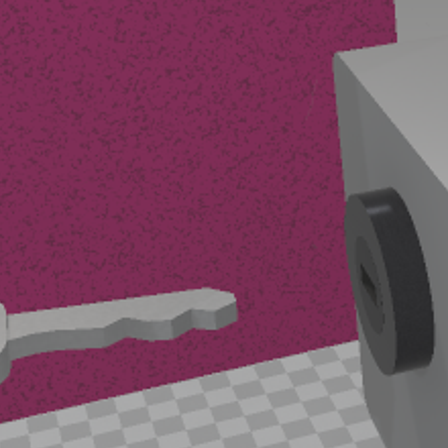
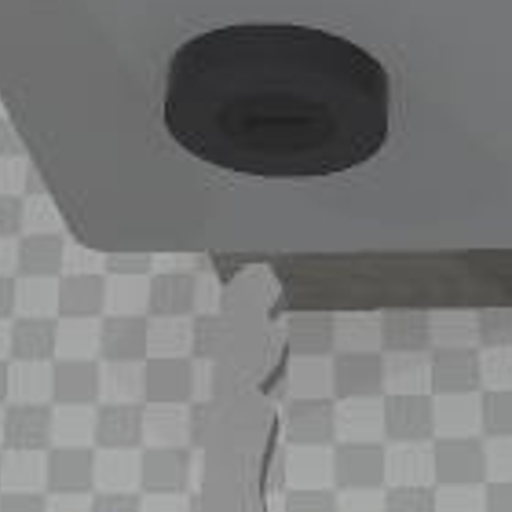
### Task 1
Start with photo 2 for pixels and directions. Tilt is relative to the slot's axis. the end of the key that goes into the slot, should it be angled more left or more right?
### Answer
left
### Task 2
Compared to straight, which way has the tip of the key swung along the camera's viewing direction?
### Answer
Away from the camera
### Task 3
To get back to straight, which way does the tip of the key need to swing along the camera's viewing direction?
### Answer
Toward the camera
